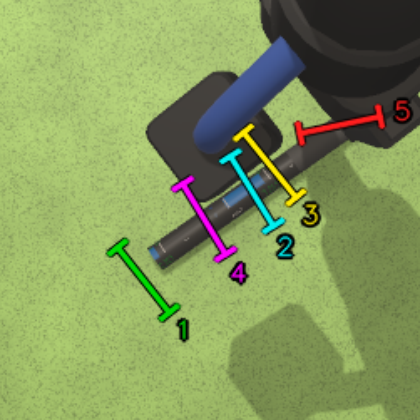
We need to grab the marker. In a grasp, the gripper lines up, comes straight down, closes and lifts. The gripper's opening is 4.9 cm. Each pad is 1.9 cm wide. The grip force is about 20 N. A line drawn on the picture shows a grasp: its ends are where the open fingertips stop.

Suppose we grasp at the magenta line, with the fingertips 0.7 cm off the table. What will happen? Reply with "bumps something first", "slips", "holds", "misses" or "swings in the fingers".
holds
